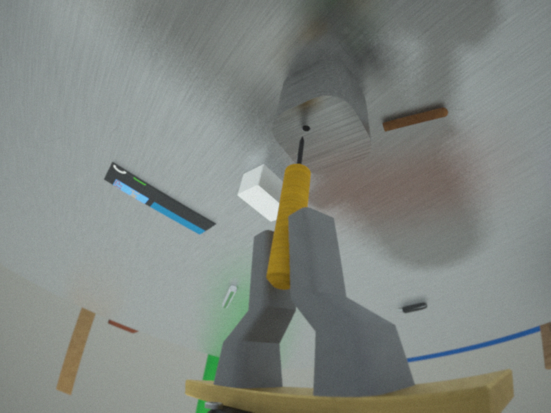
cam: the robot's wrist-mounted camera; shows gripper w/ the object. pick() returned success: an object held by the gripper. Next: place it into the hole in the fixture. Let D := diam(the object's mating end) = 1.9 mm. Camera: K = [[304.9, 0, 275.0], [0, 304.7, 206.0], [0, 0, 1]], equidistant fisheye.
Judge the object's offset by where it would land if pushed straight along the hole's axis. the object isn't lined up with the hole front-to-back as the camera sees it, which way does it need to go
forward, toward the camera
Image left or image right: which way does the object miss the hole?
Image left
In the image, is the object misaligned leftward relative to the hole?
Yes
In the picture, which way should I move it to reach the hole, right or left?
right
